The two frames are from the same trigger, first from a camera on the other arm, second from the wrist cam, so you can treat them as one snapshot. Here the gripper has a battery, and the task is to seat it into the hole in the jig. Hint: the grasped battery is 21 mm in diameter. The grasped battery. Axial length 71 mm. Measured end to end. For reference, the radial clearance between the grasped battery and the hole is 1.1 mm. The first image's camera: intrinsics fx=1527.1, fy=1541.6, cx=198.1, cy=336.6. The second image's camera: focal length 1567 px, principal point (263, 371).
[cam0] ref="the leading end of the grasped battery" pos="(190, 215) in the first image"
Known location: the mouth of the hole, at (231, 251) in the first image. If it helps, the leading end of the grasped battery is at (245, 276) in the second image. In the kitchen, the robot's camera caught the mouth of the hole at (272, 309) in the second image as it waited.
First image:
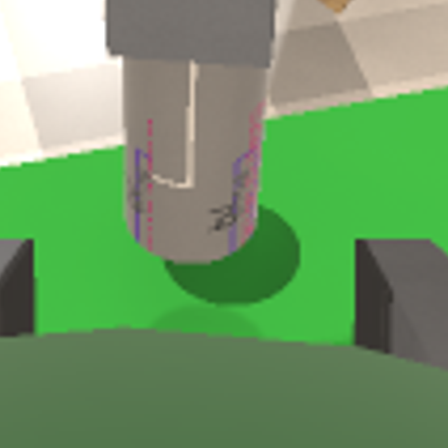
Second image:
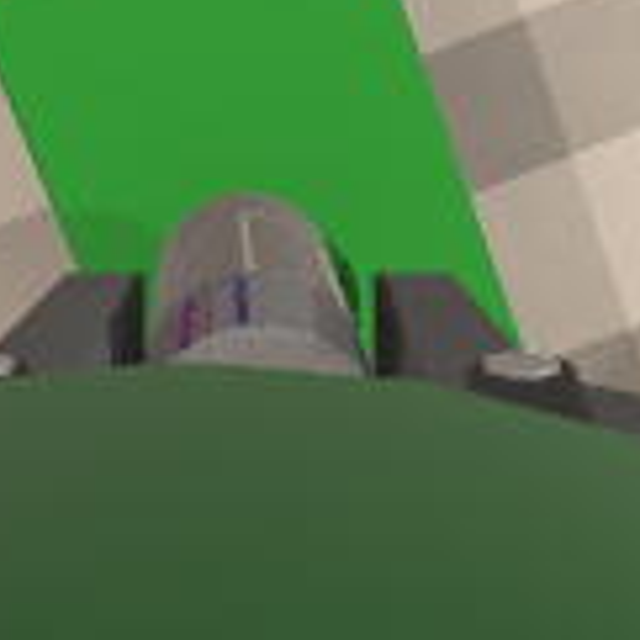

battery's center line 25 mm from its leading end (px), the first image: (194, 96)
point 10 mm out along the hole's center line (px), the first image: (233, 210)
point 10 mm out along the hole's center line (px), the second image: (273, 325)
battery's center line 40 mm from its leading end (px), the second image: (253, 359)
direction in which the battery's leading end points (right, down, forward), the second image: [-0.03, -0.26, 0.97]
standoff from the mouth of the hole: 12 mm
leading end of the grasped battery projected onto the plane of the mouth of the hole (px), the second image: (245, 259)
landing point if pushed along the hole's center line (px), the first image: (190, 263)

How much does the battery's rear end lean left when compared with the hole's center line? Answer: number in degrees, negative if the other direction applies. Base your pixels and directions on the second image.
-1

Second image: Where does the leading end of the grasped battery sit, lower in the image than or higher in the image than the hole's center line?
higher

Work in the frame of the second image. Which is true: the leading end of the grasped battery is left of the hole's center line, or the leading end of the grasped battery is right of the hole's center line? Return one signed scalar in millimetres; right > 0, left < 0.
-4

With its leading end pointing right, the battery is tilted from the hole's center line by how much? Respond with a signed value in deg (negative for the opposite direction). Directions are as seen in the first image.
-1
